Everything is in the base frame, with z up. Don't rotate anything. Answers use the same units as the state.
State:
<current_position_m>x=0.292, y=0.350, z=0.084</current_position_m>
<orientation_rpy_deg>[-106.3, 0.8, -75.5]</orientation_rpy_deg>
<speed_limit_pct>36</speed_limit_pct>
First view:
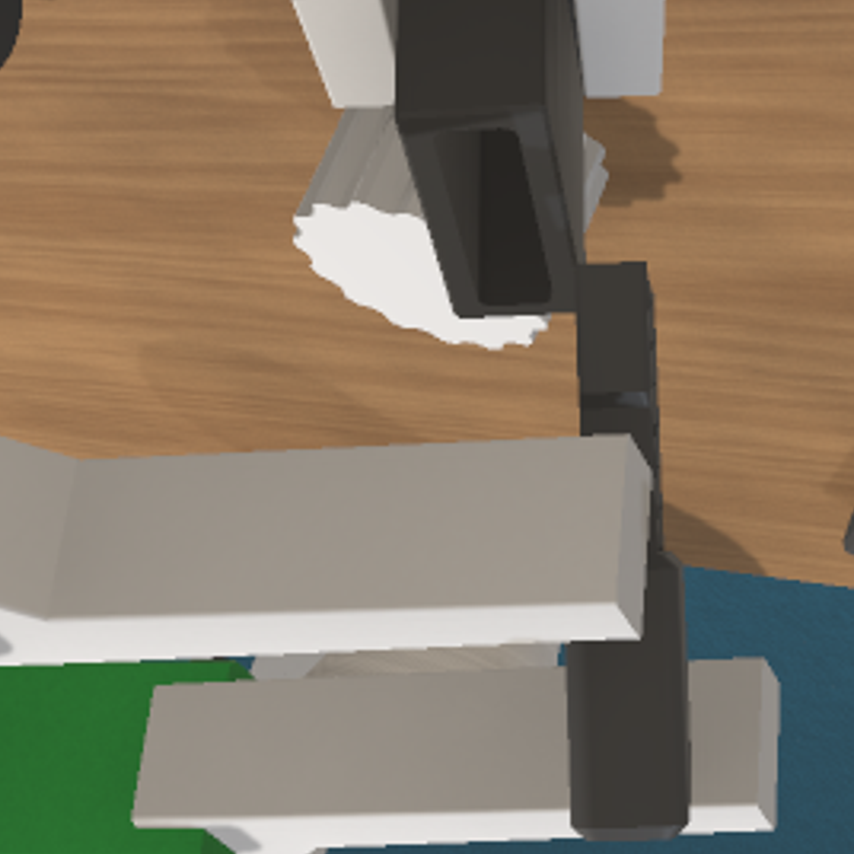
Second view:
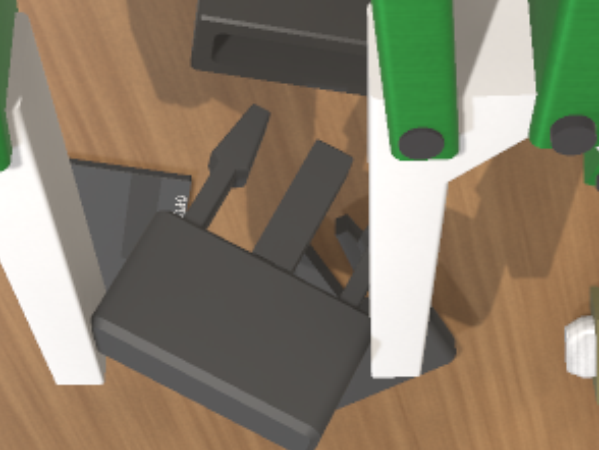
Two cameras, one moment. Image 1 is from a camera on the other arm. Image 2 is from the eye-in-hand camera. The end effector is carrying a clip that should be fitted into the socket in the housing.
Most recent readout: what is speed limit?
36%
